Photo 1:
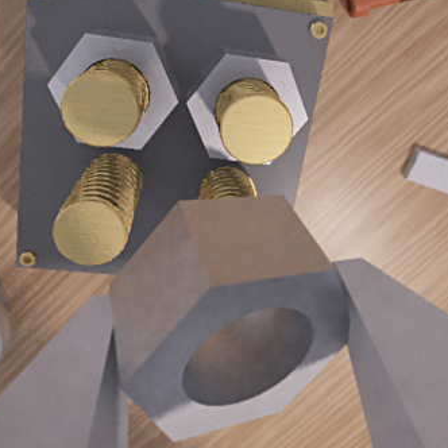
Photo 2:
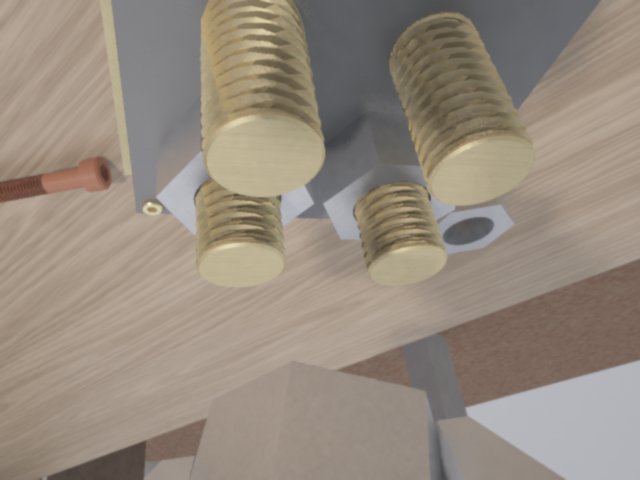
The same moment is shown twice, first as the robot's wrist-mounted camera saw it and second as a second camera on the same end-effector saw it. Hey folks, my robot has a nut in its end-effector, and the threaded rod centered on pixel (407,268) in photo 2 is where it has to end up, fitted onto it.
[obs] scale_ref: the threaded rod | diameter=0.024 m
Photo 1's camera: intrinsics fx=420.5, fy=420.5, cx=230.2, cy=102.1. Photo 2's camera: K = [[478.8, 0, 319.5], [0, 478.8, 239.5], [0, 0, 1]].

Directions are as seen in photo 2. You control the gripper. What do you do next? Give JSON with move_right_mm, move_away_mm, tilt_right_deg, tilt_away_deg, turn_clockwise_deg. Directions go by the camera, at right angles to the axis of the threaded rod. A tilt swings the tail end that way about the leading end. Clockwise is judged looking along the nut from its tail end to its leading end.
{"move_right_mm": 24.4, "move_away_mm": 31.3, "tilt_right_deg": 11, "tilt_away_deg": 16, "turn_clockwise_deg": 0}
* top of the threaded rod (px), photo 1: (100, 110)
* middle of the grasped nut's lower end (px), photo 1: (215, 269)
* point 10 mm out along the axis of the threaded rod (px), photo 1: (92, 120)
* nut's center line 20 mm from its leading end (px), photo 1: (250, 357)
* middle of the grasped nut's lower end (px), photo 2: (329, 422)
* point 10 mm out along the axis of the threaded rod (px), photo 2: (416, 300)
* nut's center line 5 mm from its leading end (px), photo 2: (326, 449)
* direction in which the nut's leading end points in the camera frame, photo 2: [0.11, -0.70, 0.70]
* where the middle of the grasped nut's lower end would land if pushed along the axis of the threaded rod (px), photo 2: (303, 229)
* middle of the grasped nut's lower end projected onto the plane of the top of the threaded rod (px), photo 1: (208, 182)
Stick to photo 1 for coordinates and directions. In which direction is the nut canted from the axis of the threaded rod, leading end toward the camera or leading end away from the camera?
toward
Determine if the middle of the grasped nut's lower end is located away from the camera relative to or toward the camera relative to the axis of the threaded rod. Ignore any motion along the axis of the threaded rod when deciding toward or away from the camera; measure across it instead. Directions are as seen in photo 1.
away
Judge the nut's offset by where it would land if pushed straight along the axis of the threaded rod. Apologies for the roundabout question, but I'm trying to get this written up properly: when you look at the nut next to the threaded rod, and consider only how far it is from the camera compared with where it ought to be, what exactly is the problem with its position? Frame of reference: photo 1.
It's too far from the camera
